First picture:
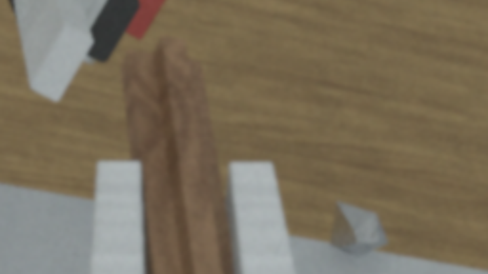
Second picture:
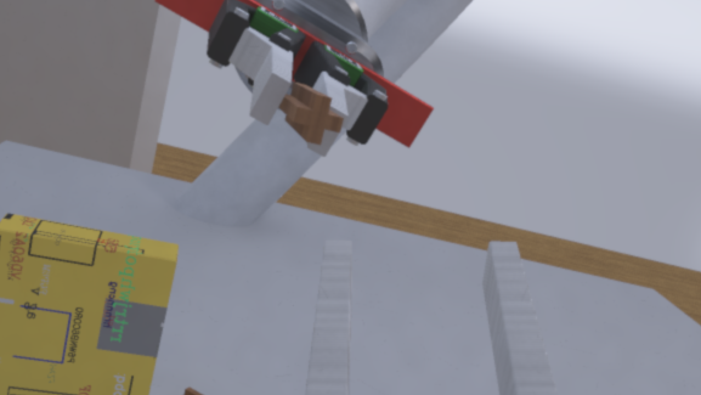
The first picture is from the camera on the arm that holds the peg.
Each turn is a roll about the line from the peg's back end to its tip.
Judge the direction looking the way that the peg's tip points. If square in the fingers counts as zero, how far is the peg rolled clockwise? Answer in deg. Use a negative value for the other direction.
16
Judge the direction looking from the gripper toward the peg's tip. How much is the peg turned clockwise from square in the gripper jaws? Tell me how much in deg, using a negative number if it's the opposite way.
16
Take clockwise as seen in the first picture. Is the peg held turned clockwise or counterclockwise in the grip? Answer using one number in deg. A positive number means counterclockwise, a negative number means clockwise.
-16
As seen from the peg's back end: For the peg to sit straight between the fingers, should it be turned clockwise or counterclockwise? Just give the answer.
Counterclockwise
